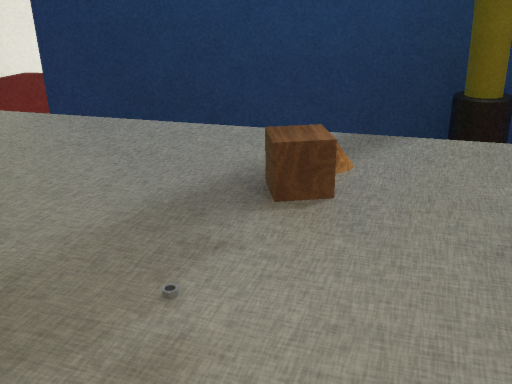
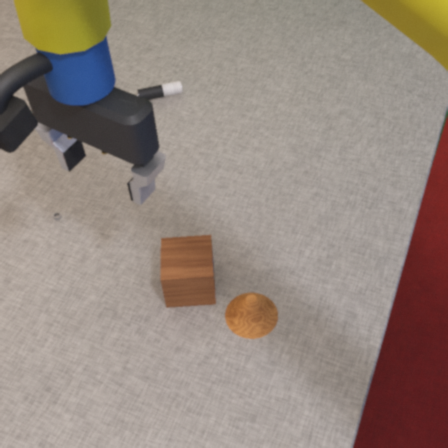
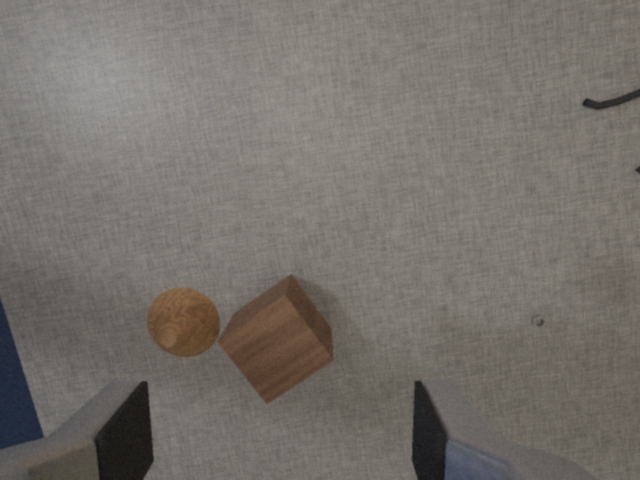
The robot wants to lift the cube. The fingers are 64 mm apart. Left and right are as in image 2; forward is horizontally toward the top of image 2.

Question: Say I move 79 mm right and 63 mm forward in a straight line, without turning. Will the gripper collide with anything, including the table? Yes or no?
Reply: No
